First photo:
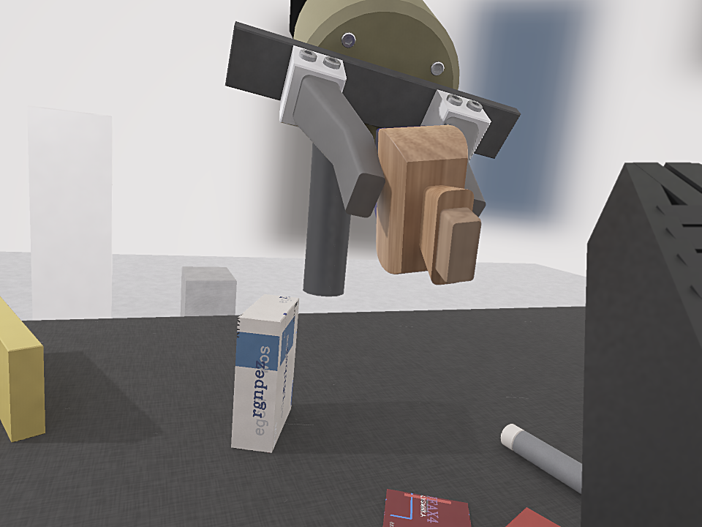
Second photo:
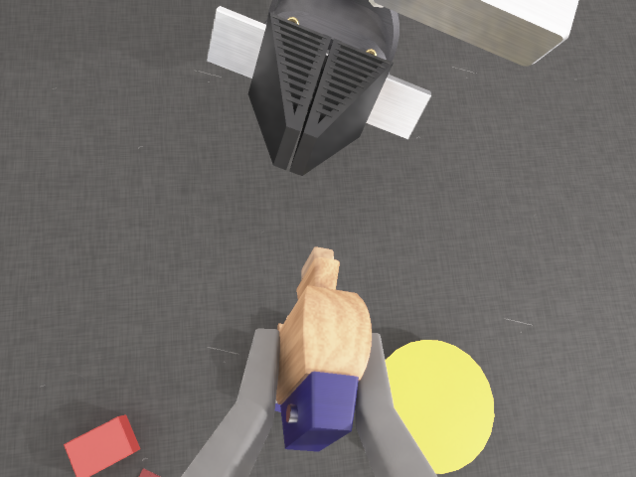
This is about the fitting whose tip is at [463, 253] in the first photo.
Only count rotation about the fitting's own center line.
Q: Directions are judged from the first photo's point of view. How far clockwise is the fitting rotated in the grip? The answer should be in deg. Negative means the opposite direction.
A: -16.9
